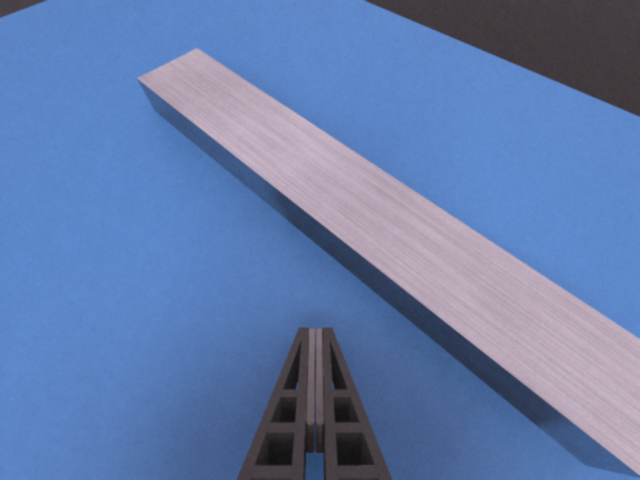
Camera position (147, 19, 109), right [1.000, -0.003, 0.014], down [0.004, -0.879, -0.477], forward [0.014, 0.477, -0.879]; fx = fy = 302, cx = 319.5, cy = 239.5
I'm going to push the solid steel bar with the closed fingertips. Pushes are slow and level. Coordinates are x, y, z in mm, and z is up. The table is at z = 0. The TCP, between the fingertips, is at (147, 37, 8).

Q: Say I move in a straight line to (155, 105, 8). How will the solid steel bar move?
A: It slides along with almost no turn.

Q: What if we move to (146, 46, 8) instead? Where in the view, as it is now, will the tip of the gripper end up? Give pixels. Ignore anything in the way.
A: (310, 313)

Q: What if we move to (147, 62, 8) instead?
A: (315, 270)

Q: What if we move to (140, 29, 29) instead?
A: (287, 359)
